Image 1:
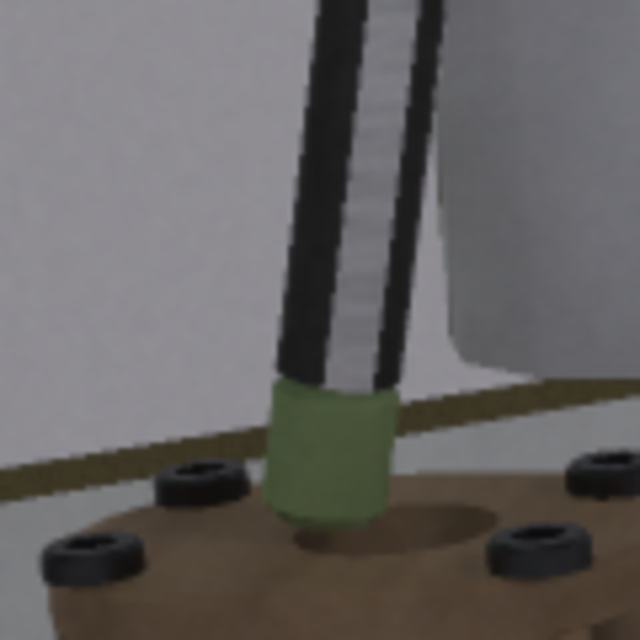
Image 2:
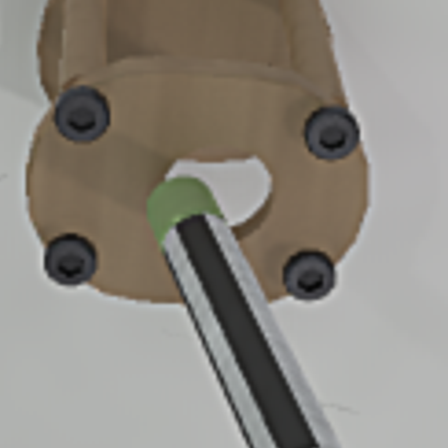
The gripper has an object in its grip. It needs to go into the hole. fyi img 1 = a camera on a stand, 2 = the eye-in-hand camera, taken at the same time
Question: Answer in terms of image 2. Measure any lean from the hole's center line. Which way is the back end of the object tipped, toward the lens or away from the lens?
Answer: Away from the lens

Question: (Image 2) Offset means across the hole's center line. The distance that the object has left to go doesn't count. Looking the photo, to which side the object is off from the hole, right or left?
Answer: Left

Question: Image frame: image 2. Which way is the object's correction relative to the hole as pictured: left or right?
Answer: Right

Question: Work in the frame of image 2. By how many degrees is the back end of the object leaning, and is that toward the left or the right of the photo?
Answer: 11°, toward the right.
